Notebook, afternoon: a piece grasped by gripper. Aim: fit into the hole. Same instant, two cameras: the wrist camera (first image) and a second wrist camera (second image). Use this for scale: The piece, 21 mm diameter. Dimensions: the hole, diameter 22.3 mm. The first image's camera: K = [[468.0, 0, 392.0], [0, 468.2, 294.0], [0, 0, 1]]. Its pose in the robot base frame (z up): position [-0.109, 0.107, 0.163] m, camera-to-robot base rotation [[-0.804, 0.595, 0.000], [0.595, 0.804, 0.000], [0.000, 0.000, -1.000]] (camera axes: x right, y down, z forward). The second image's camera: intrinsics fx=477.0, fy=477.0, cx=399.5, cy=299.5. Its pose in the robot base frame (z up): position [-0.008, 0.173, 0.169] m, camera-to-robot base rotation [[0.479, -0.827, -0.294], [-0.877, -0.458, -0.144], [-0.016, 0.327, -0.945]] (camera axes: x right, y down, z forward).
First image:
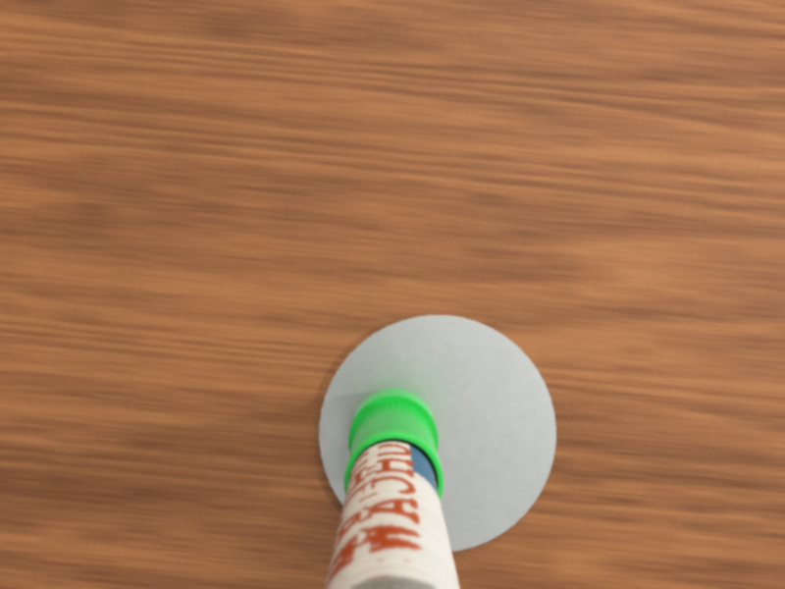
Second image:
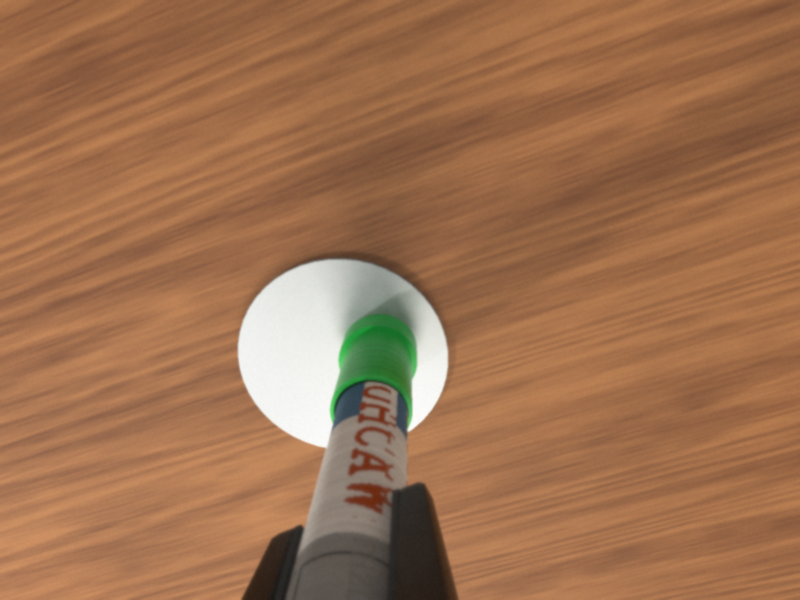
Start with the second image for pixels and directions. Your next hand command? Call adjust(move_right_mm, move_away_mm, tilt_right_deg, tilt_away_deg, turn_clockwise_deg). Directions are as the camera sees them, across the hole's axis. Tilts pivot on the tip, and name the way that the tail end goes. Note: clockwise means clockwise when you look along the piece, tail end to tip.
adjust(-0.3, 0.2, 0, 0, 0)
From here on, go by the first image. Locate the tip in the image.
[391, 483]
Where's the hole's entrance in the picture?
[393, 483]
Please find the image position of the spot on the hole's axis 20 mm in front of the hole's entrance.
[393, 522]
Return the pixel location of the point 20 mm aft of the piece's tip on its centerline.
[392, 523]
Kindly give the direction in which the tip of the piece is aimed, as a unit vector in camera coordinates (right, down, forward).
[0.00, 0.00, 1.00]
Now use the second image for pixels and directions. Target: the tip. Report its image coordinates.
[372, 413]
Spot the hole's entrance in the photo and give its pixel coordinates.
[371, 413]
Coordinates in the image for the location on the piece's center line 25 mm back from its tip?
[364, 469]
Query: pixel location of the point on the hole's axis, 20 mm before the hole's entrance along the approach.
[365, 456]
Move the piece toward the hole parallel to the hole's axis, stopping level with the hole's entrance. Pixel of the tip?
[372, 412]
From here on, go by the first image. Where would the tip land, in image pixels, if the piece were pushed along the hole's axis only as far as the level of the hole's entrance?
[391, 483]
